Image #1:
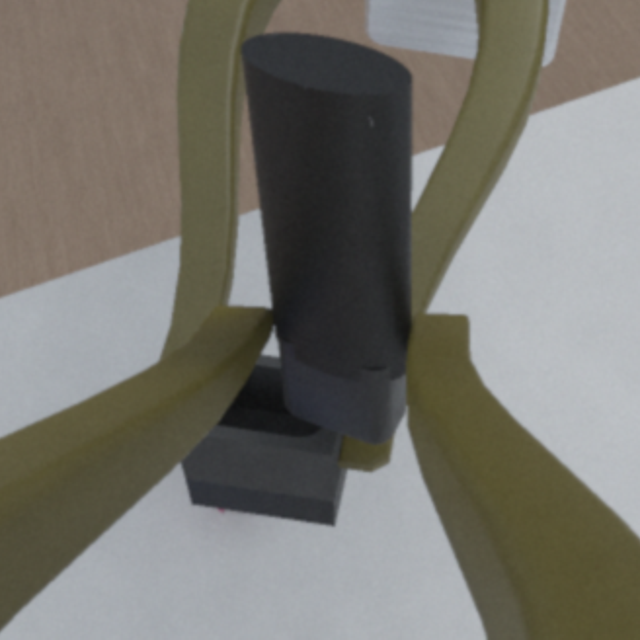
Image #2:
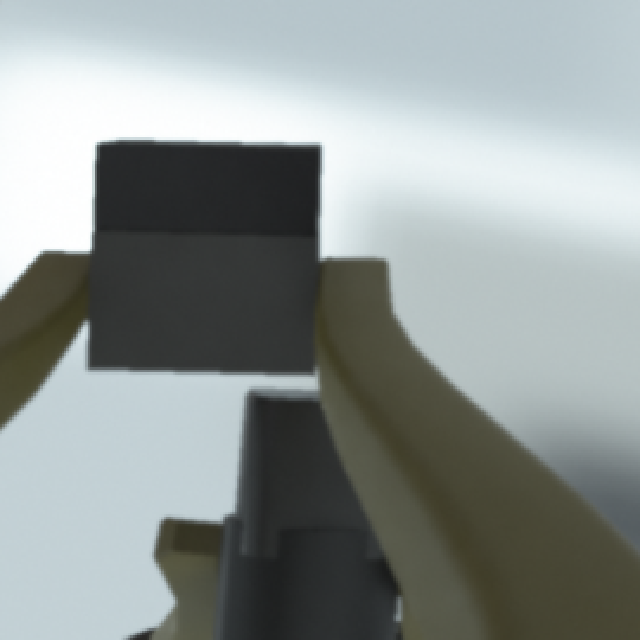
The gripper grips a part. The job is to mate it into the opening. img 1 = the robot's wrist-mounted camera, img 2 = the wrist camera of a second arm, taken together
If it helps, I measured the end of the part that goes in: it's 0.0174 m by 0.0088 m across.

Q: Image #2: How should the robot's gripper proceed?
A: Swing the part's rear end 3 degrees right and 6 degrees to the far side, pivoting on its leading end. Roll it 15 degrees counterclockwise, as seen from its rear end. Shift the part 13 mm left and 1 mm to the near side. Then push it straight in.
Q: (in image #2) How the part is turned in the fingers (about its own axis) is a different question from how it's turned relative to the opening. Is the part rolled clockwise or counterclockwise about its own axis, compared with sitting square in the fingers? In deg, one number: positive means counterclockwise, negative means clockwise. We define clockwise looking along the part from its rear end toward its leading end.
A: -21
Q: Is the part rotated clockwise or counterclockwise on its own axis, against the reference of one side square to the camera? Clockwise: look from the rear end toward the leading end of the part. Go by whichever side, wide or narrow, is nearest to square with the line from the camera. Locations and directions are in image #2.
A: clockwise
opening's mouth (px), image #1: (265, 398)
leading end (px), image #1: (345, 408)
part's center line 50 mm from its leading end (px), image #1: (329, 139)
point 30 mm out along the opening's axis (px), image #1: (249, 276)
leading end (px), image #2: (324, 394)
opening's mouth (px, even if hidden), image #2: (208, 358)
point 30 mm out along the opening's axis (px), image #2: (200, 632)
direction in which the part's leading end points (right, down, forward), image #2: [0.07, -0.99, 0.14]
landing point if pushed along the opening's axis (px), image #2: (325, 357)
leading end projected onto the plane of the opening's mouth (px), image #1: (345, 423)
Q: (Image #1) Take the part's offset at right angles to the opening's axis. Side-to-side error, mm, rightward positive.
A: 12 mm
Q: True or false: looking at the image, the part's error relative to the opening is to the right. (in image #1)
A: True
